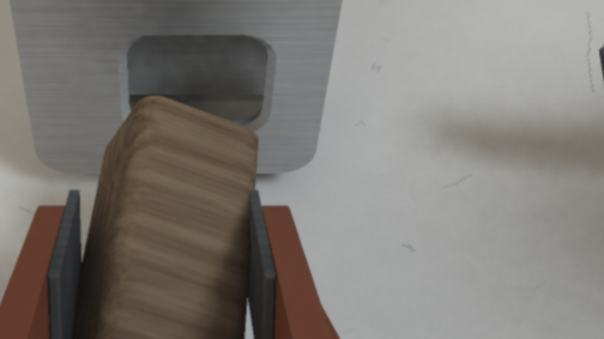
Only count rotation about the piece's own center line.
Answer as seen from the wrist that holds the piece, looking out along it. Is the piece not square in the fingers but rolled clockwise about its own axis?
yes
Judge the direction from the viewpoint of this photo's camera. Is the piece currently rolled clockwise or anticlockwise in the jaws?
clockwise
